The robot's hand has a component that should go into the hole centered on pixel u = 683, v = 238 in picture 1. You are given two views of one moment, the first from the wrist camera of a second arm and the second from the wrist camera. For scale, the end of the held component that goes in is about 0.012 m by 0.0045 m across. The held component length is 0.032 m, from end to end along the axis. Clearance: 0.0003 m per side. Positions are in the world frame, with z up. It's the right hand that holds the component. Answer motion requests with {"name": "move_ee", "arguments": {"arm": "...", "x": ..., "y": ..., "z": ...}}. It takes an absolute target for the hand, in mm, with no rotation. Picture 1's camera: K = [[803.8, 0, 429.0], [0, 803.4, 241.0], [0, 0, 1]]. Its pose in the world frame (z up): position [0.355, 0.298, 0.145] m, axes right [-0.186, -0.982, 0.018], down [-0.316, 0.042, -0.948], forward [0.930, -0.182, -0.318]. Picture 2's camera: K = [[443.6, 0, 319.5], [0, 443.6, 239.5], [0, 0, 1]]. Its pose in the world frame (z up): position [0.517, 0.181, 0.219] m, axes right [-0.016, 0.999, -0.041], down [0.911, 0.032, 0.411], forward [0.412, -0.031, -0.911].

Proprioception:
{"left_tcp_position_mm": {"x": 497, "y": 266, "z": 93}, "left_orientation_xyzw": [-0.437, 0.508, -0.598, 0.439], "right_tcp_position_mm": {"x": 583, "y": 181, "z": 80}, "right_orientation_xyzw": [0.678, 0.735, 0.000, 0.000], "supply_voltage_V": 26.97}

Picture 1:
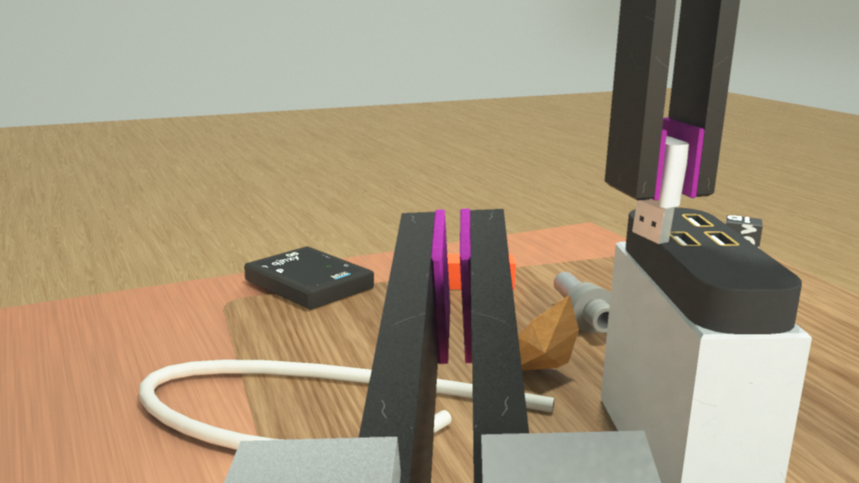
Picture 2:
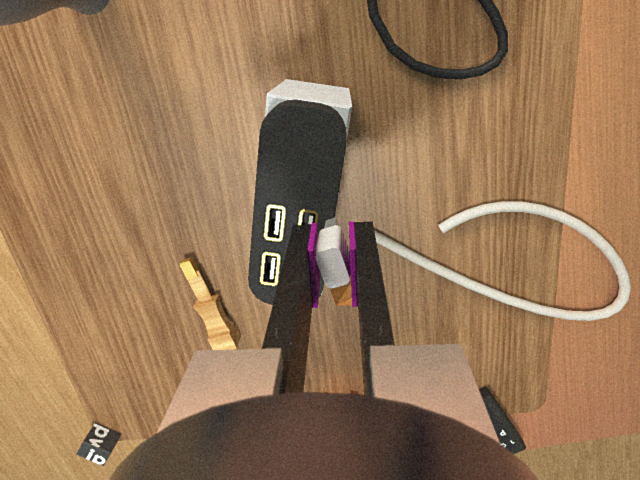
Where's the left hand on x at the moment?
497 mm
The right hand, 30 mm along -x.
{"name": "move_ee", "arguments": {"arm": "right", "x": 553, "y": 181, "z": 80}}
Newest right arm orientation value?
[0.678, 0.735, 0.000, 0.000]
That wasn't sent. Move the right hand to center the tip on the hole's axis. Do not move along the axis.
{"name": "move_ee", "arguments": {"arm": "right", "x": 582, "y": 170, "z": 80}}
